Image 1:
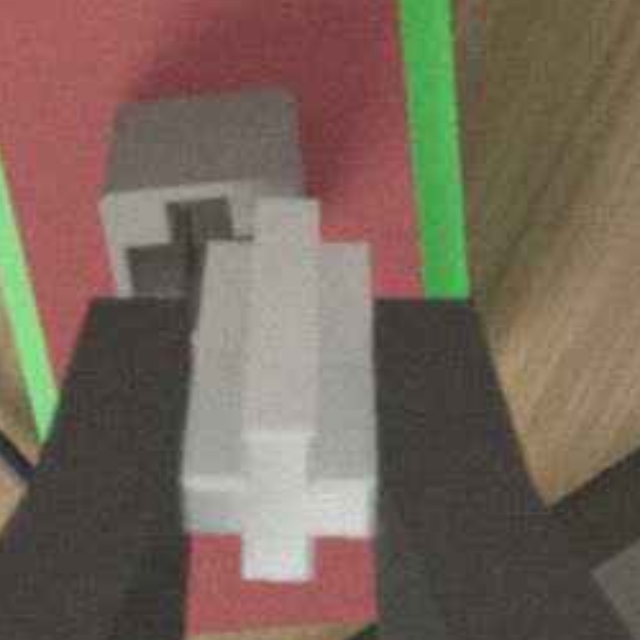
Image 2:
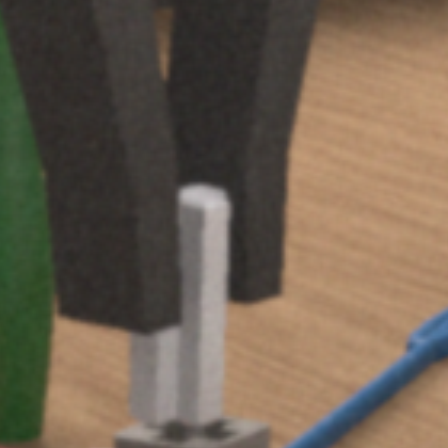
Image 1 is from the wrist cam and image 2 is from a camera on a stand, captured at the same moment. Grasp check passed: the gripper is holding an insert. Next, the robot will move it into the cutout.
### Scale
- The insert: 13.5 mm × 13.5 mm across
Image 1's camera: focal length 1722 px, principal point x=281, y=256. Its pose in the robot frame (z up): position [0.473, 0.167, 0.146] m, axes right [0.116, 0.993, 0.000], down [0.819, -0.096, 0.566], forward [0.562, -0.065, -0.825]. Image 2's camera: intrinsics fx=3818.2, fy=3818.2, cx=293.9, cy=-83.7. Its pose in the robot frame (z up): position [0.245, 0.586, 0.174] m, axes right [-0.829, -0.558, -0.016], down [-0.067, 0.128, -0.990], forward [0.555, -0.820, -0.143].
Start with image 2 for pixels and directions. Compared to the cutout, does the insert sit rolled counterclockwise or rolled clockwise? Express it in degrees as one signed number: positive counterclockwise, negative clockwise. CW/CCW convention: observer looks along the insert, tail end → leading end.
-7
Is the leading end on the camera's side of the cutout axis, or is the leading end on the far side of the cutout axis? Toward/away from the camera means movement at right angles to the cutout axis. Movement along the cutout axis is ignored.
camera's side
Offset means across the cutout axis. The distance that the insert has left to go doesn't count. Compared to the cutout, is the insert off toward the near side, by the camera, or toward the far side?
Toward the near side, 7.4 mm.
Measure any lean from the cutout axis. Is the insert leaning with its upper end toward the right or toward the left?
Its upper end is leaning toward the right.
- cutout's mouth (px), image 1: x=208, y=266
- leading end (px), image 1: x=288, y=263
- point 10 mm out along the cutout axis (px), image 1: x=204, y=334
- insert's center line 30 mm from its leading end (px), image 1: x=279, y=491
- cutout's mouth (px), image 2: x=192, y=429
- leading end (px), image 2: x=175, y=415
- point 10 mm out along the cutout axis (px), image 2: x=190, y=362
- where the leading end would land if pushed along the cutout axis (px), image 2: x=175, y=444
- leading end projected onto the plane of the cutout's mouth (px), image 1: x=288, y=236
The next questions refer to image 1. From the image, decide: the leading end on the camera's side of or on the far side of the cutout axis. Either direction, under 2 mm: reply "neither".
camera's side
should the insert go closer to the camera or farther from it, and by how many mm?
farther from the camera, 3.4 mm
